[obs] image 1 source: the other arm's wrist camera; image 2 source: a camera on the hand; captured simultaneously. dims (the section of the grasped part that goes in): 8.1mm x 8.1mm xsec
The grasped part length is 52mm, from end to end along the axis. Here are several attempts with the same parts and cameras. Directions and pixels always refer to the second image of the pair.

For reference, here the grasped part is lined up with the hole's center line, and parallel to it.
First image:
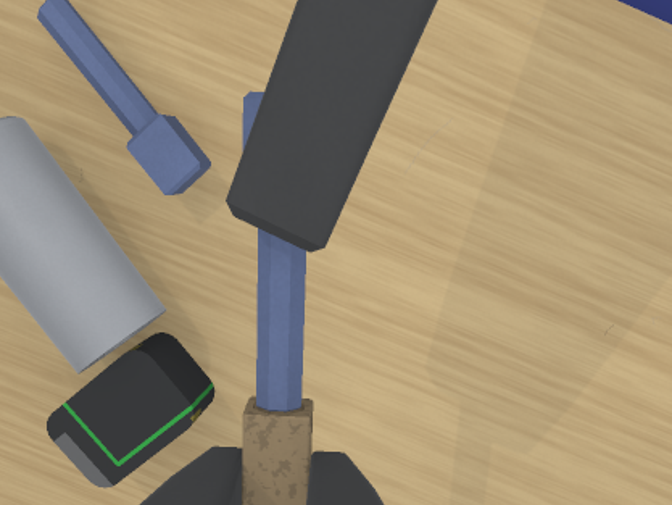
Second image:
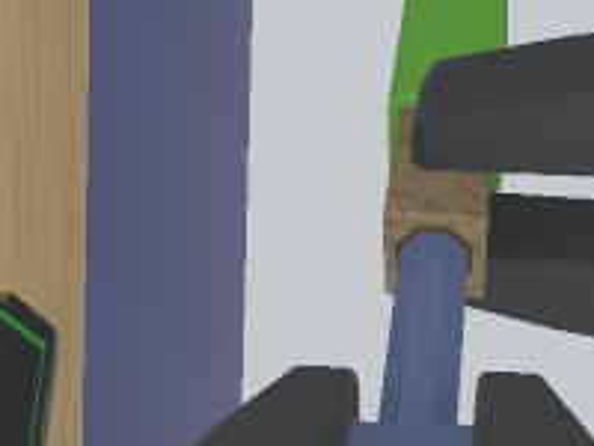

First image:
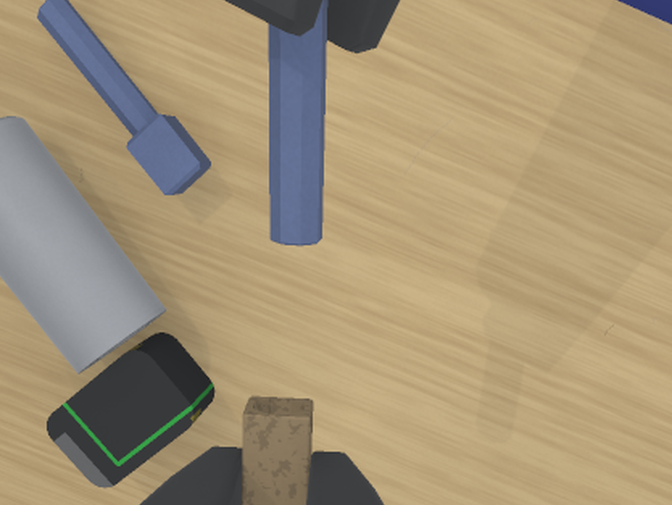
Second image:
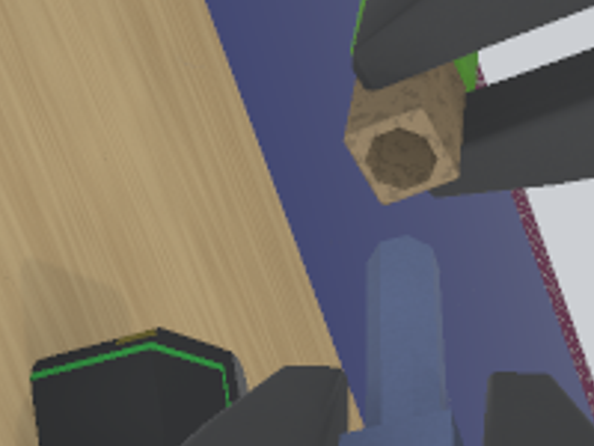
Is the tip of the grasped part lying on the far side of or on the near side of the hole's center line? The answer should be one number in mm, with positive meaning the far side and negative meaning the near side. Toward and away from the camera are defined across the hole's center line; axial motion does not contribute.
-4.3
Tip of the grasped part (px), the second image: [403, 263]
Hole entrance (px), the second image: [401, 159]
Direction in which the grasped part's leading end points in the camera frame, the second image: [-0.09, -0.63, 0.77]

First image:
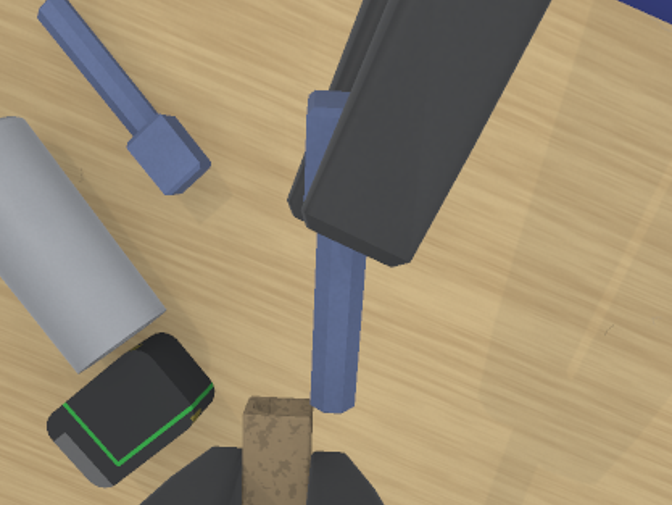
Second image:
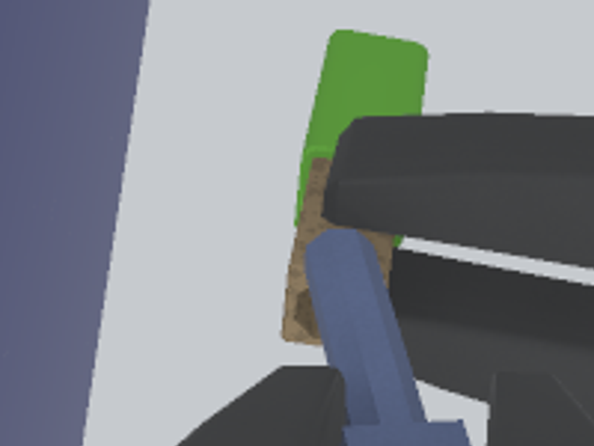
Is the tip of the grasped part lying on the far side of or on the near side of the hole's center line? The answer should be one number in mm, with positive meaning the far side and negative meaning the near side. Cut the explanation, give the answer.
-9.7
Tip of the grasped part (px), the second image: [338, 254]
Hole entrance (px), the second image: [333, 312]
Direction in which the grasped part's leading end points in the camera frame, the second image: [-0.26, -0.66, 0.70]

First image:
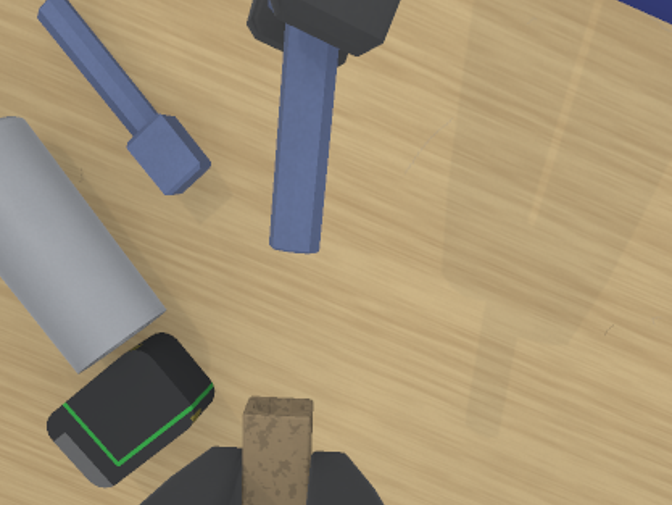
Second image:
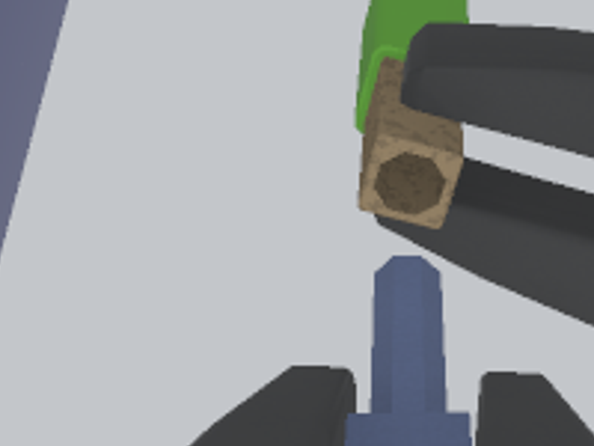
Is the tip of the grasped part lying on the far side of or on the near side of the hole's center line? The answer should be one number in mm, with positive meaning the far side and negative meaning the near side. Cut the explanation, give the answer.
-2.0
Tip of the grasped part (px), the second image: [407, 283]
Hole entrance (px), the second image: [409, 184]
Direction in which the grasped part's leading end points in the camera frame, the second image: [-0.08, -0.56, 0.83]
